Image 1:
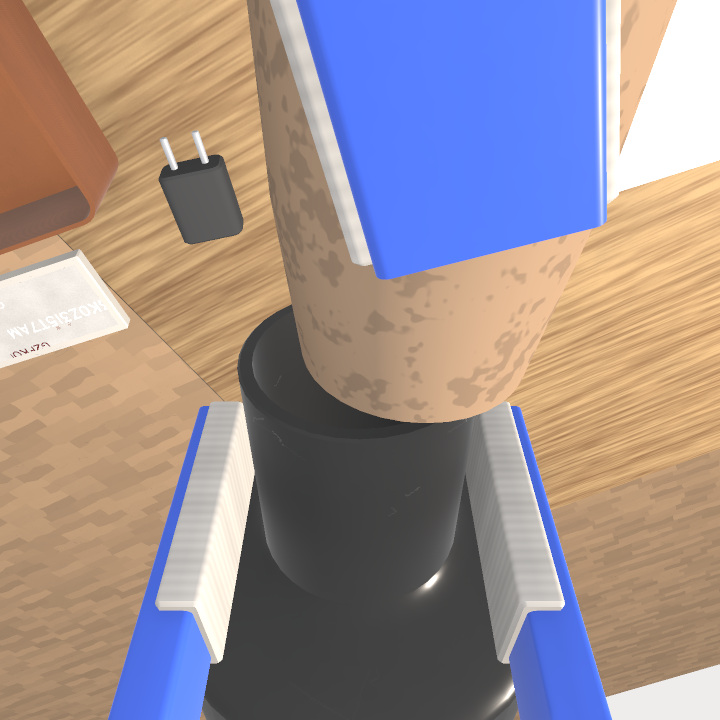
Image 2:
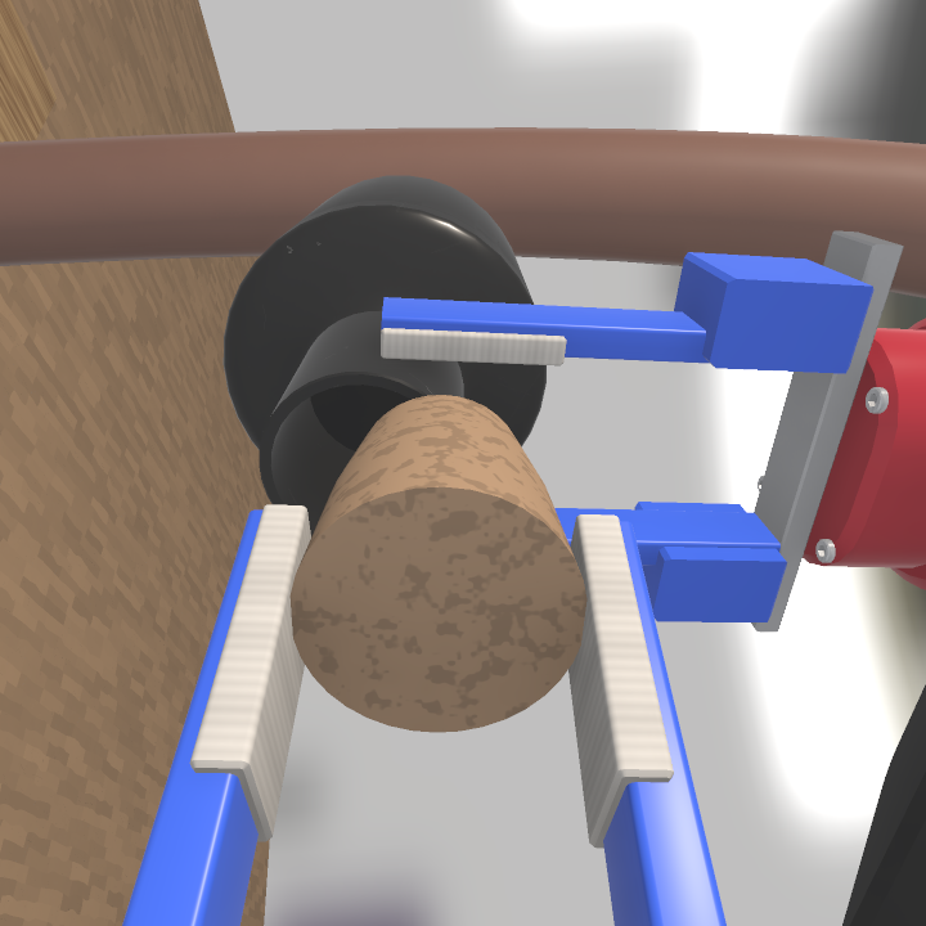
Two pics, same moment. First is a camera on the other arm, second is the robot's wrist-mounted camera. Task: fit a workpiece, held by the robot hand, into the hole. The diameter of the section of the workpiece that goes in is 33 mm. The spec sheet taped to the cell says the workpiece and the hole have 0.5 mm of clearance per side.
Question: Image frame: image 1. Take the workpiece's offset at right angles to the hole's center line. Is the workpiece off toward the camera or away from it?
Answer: toward

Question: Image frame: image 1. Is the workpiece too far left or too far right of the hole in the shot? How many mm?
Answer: Right, 7.3 mm

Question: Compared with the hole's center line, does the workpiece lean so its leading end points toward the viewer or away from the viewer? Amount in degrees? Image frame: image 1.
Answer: 0 deg
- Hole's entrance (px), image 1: [359, 353]
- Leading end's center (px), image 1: [412, 344]
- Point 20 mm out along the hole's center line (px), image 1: [359, 236]
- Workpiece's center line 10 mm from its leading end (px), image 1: [420, 275]
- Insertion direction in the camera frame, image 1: [0.00, 0.79, 0.62]
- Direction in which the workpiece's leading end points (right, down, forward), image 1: [-0.03, 0.78, 0.62]
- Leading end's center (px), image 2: [440, 473]
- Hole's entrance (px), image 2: [363, 470]
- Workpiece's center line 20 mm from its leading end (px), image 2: [440, 533]
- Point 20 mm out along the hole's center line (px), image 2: [349, 527]
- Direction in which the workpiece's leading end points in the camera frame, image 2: [-0.02, -0.42, 0.91]
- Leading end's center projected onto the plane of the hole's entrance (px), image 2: [441, 442]
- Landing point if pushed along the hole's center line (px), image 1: [407, 415]

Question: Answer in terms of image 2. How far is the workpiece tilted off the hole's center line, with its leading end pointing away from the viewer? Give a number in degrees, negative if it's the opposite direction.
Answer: 2

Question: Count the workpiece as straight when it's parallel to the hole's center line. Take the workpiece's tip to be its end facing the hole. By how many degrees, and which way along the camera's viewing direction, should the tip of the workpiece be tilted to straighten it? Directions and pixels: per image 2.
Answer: 2° toward the camera

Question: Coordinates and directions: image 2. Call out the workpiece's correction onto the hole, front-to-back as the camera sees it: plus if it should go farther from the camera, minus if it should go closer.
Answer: +7.9 mm

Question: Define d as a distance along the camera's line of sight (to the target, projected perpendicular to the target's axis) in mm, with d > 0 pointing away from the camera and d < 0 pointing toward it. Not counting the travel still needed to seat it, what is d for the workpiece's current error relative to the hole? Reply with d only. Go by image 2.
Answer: -7.9
